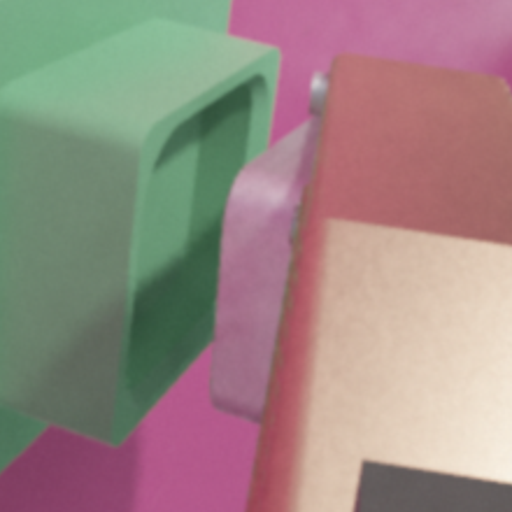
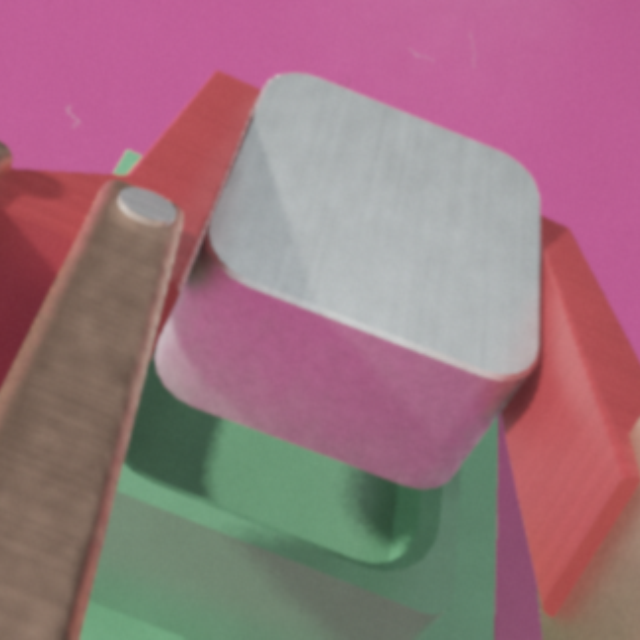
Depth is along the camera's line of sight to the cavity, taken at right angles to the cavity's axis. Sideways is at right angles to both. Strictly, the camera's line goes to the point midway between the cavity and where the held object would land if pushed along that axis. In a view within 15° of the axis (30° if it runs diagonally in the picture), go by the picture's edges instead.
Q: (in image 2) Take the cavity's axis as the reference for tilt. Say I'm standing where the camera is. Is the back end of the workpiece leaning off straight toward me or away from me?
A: Toward
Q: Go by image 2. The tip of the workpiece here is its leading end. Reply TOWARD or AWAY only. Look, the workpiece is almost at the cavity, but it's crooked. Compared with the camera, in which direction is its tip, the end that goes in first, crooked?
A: AWAY
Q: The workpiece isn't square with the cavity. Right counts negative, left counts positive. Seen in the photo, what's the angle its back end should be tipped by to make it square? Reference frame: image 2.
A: -2°
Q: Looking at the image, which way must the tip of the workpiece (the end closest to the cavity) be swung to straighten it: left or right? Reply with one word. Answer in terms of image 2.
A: left
